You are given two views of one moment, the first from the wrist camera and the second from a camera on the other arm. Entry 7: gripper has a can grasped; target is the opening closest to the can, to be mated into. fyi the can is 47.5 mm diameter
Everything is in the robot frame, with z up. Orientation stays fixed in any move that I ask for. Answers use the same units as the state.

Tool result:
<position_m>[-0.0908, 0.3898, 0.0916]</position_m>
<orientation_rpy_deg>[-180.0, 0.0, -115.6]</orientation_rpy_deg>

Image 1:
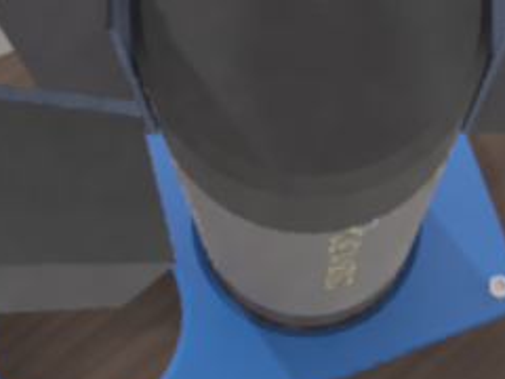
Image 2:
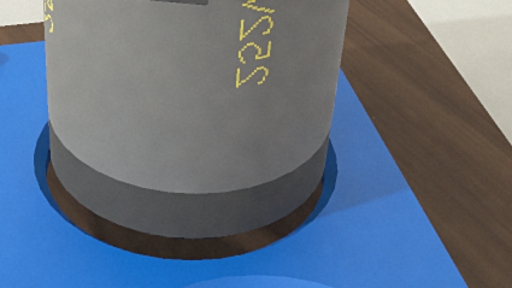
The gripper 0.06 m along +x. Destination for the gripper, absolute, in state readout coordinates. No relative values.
[-0.0308, 0.3898, 0.0916]
